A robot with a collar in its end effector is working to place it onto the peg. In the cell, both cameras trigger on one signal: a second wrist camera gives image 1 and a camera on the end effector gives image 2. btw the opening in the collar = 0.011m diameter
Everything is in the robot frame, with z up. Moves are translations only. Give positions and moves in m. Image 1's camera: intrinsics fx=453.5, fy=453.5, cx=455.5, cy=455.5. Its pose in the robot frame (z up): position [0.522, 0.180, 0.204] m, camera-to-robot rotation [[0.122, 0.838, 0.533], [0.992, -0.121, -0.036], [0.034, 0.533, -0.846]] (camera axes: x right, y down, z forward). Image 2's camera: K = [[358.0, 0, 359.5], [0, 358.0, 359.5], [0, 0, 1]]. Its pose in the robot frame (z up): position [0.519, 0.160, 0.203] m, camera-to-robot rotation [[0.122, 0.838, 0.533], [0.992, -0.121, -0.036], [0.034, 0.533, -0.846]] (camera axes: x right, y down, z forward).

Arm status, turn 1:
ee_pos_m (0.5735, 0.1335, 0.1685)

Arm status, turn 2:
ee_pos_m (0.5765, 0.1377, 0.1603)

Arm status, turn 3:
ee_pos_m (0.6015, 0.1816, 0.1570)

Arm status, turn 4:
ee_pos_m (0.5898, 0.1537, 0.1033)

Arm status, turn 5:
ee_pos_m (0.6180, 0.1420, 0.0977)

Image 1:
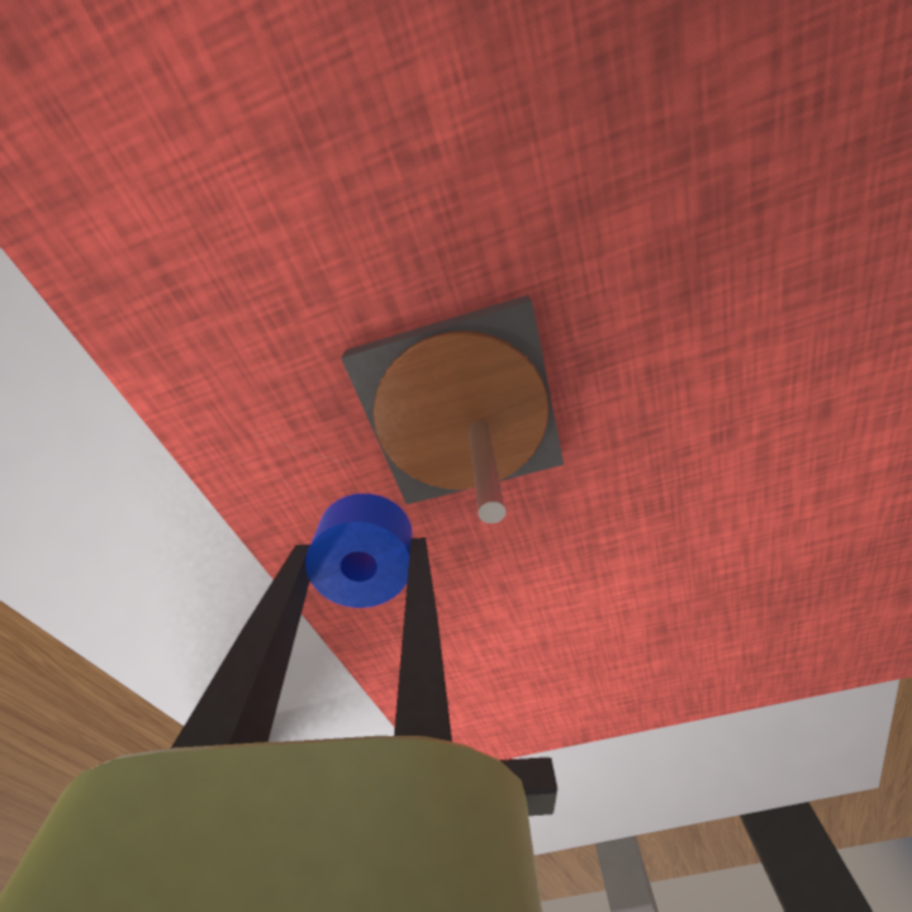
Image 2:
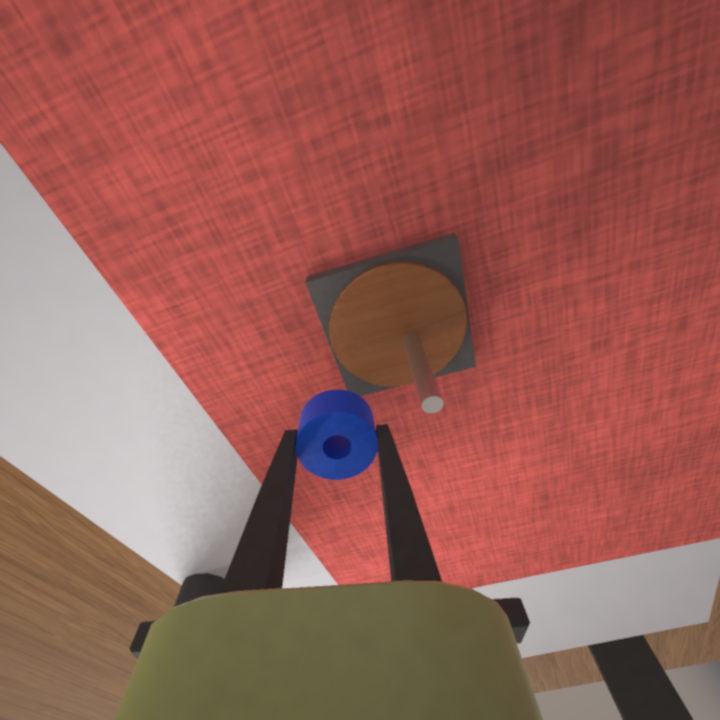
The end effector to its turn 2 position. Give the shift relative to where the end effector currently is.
(-0.0415, -0.0043, 0.0626)

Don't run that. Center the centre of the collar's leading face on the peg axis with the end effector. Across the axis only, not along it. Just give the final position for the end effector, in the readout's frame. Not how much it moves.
(0.6257, 0.1846, 0.0977)
